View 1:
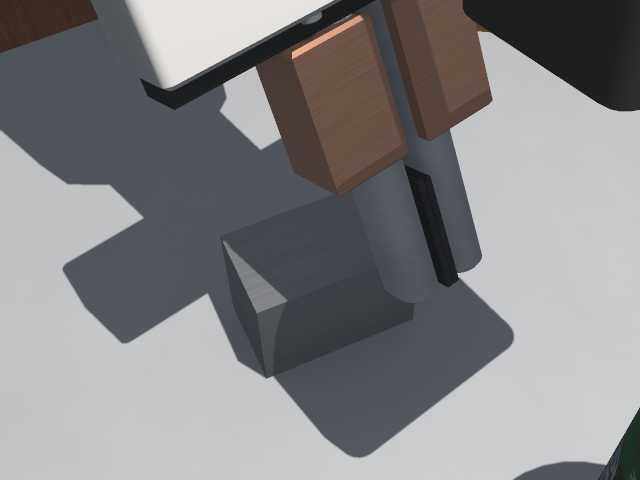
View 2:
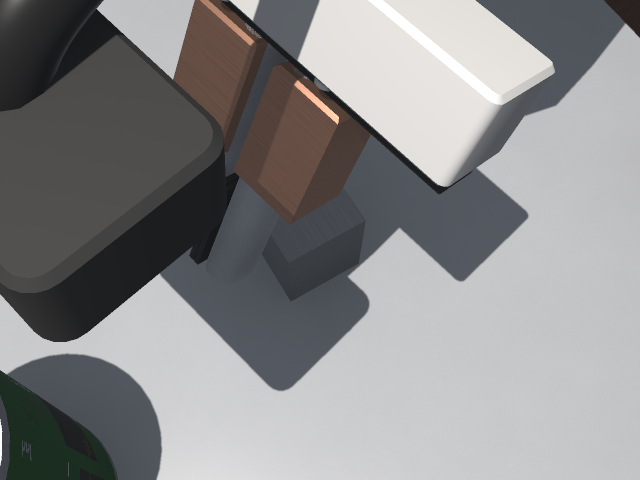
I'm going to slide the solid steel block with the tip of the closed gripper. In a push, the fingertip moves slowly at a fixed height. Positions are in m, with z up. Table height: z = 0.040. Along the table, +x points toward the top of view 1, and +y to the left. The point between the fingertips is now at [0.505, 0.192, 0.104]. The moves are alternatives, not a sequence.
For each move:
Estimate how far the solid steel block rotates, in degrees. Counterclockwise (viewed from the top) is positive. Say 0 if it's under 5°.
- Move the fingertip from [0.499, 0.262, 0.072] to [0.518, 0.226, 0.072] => 20
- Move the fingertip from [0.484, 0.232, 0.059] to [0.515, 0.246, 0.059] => -45
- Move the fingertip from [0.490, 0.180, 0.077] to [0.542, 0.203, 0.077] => 45
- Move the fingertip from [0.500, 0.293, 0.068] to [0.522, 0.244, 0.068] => 0
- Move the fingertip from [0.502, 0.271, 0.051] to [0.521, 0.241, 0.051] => 0
